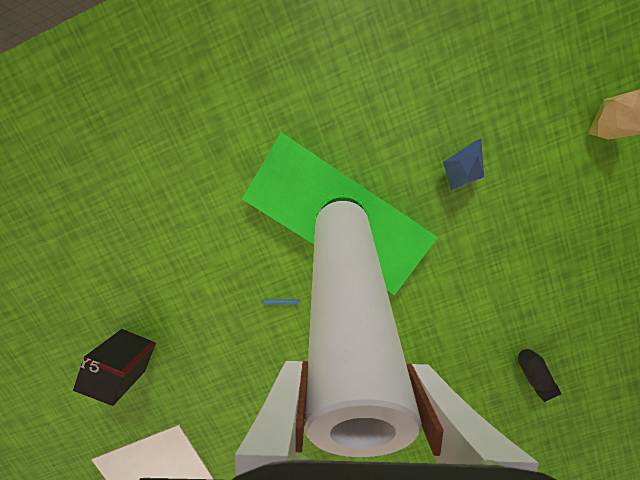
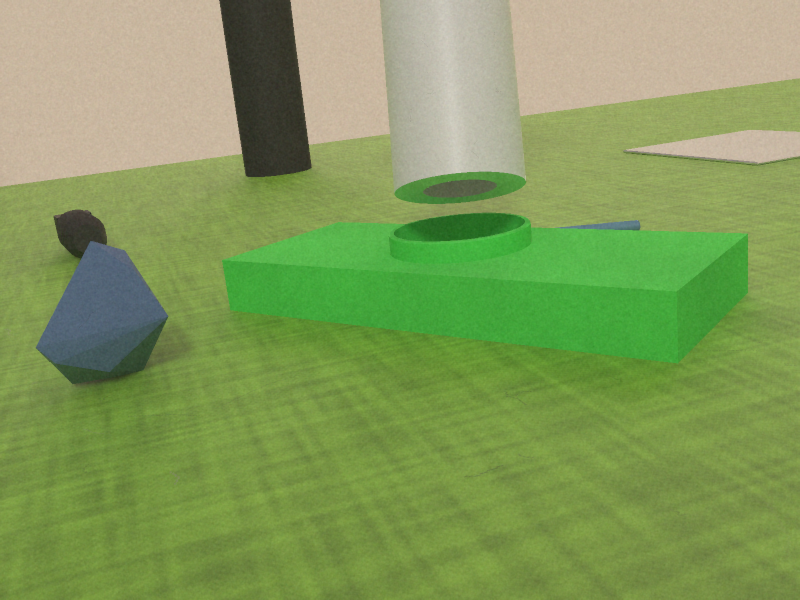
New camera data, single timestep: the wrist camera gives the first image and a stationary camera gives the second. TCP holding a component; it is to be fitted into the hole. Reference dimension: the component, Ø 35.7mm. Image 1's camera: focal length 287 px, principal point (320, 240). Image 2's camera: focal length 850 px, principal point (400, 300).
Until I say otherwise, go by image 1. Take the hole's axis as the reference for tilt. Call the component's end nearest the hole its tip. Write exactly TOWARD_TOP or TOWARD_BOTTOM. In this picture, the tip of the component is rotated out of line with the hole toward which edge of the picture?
TOWARD_TOP

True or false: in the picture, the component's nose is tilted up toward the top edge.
True

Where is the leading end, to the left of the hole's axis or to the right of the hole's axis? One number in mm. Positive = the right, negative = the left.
-1.2

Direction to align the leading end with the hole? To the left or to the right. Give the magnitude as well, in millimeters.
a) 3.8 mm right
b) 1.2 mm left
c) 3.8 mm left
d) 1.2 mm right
d

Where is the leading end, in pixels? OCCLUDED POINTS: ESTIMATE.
(341, 225)

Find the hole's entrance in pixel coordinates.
(342, 222)

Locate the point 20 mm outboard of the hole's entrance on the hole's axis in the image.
(344, 227)

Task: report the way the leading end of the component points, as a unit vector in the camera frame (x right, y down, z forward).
[0.01, -0.55, 0.84]

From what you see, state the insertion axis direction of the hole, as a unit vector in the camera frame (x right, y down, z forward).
[0.01, -0.20, 0.98]

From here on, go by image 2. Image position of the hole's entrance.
(458, 226)

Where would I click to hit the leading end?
(459, 188)

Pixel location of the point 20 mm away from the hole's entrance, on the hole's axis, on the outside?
(452, 153)

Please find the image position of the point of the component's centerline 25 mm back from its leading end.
(452, 99)

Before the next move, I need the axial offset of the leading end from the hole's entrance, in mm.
10.3

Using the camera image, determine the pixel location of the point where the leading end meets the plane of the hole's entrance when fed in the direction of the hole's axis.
(463, 226)

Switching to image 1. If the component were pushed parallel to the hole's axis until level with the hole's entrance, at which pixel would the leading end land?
(340, 222)

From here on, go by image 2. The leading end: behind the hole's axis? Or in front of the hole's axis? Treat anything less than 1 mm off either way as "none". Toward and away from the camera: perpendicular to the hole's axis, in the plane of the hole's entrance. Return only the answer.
none
